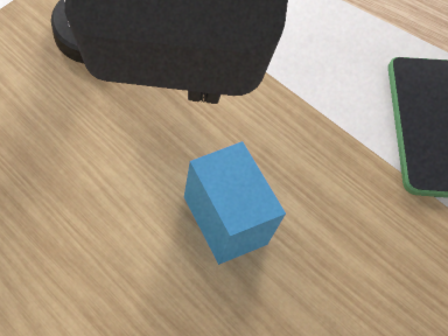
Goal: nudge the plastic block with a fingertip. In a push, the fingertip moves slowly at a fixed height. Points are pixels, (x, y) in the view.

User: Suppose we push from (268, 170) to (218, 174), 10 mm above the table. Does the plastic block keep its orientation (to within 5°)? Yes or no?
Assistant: No
